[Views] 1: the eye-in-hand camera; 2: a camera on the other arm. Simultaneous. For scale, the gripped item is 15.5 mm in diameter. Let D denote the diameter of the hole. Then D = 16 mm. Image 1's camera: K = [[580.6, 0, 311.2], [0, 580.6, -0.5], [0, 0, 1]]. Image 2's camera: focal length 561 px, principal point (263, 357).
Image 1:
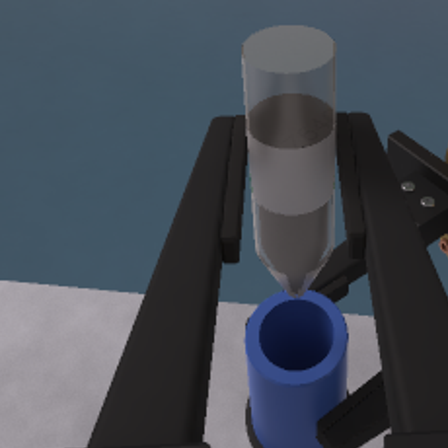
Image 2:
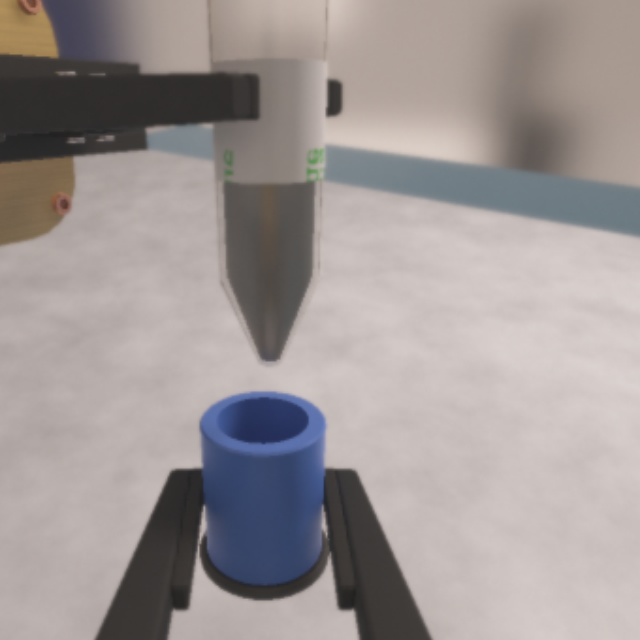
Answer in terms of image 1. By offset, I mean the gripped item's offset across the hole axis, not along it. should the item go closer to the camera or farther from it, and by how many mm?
closer to the camera, 2 mm

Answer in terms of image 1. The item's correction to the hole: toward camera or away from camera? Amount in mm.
Toward camera, 2 mm.

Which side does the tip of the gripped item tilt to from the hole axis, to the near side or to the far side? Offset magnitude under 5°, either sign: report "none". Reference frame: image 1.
none

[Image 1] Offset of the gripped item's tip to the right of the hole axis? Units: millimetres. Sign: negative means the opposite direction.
0
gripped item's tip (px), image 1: (296, 289)
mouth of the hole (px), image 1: (296, 333)
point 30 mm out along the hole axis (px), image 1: (293, 230)
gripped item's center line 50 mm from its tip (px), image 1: (290, 87)
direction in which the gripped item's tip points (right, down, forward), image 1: [0.01, 0.90, 0.44]
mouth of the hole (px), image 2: (262, 418)
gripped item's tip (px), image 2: (270, 361)
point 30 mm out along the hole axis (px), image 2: (260, 246)
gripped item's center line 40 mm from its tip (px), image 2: (268, 91)
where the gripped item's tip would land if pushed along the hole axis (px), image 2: (270, 422)
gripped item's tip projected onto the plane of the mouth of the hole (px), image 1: (297, 325)

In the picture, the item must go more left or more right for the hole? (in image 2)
More left

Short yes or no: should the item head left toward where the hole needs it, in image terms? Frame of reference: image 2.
Yes
